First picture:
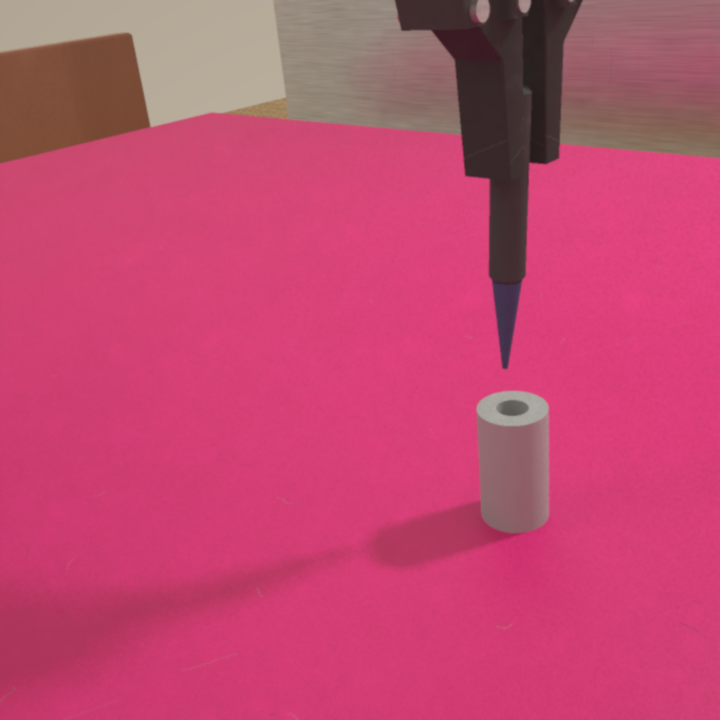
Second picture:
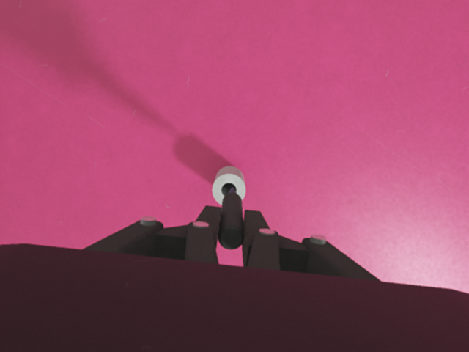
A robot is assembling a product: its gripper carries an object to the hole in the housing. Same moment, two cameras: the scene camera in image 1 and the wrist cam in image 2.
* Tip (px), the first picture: [505, 367]
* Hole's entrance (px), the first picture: [512, 407]
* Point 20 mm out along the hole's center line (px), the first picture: [510, 340]
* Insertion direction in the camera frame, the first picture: [0.10, 0.90, 0.43]
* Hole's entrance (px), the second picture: [228, 190]
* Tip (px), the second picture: [232, 188]
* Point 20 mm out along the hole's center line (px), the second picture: [228, 197]
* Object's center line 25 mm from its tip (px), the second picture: [232, 201]
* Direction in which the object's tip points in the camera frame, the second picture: [0.00, -0.20, 0.98]
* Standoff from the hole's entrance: 10.4 mm
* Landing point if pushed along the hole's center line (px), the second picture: [232, 185]
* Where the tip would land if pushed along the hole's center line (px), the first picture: [506, 402]

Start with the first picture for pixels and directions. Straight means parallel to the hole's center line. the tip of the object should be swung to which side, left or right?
right

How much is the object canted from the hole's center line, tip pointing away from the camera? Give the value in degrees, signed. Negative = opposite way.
+1.4

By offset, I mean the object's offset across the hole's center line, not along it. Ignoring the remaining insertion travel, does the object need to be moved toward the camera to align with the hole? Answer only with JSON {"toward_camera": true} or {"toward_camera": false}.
{"toward_camera": true}

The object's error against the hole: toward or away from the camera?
Away

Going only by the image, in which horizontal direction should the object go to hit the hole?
Rightward
